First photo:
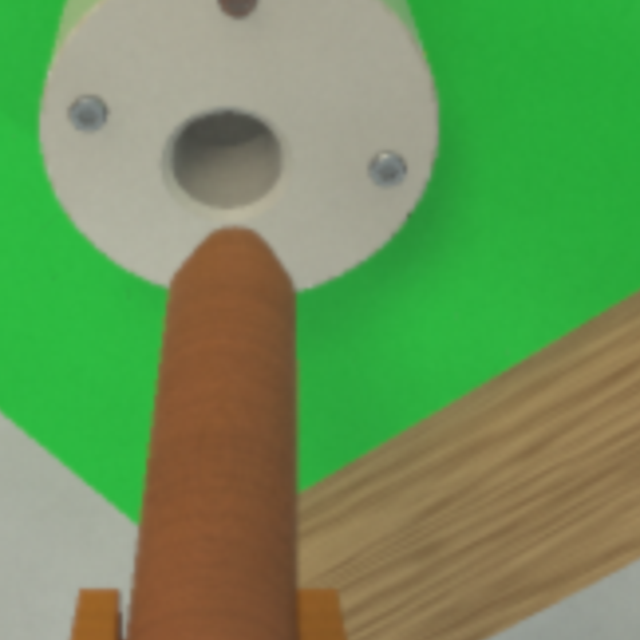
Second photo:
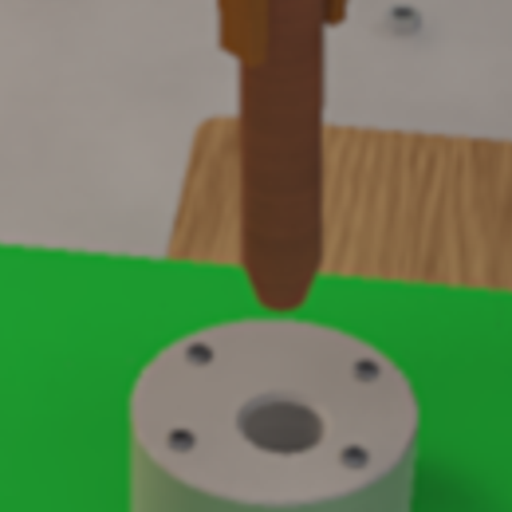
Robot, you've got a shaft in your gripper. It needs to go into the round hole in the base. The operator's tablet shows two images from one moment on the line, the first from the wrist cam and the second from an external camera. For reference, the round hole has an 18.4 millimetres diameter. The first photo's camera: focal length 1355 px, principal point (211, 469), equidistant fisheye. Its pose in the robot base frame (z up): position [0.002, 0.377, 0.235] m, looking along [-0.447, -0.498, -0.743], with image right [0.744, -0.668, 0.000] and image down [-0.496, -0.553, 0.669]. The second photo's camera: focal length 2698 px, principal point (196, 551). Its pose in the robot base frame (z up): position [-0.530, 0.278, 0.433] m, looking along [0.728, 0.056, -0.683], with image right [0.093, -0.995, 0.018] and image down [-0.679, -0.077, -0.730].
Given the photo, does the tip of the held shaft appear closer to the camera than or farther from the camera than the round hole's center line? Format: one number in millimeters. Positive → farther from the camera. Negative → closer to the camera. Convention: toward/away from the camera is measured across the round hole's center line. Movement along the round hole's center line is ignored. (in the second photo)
2.9

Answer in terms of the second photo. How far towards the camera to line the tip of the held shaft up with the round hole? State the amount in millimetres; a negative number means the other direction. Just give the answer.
2.9

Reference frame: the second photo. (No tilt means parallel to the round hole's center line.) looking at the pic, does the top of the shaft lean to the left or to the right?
left

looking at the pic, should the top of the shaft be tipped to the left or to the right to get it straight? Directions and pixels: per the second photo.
right
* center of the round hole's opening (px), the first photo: (227, 165)
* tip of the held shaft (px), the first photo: (234, 258)
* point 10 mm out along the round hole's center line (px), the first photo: (227, 196)
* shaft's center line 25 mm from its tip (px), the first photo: (228, 364)
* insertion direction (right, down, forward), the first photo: [0.00, -0.67, 0.74]
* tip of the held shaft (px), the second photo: (281, 296)
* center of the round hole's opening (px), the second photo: (284, 422)
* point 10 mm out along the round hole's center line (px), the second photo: (286, 387)
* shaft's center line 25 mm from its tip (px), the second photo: (281, 203)
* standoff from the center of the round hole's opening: 33.2 mm
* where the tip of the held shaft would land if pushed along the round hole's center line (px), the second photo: (275, 413)
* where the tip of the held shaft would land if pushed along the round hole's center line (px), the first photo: (231, 147)
